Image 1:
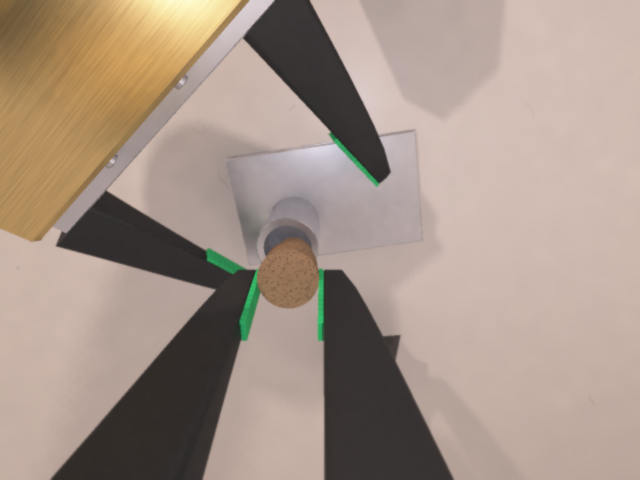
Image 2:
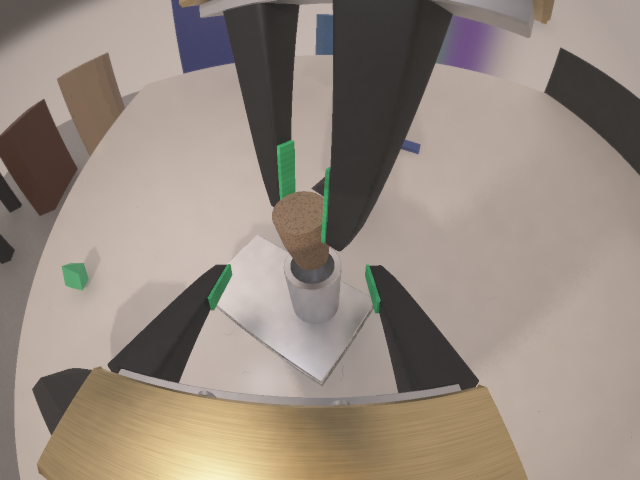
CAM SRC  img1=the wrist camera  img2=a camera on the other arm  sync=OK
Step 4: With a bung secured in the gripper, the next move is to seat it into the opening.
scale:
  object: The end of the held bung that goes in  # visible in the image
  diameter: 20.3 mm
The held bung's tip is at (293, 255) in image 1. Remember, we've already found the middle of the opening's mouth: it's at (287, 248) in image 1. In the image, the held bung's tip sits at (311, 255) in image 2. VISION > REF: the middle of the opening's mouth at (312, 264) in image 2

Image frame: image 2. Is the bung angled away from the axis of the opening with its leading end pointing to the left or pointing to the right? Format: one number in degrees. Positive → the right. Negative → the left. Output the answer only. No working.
+6
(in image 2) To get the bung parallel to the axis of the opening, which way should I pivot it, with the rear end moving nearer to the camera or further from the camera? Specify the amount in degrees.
5 degrees further
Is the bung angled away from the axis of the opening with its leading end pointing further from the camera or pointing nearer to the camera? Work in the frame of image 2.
further
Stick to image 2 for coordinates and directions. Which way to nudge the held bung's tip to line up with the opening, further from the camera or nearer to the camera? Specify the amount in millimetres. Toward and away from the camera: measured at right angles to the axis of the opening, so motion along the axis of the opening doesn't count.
3.7 mm nearer
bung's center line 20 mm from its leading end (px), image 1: (290, 269)
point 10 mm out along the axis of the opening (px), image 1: (285, 257)
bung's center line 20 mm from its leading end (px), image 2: (304, 229)
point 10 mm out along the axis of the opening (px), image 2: (311, 251)
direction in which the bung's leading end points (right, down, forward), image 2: [0.12, 0.58, 0.81]
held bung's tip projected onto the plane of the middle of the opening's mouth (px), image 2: (311, 258)
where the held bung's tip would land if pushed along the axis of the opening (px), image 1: (294, 253)
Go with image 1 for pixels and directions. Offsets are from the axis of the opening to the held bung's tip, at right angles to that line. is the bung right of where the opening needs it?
yes
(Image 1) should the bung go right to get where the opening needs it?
no
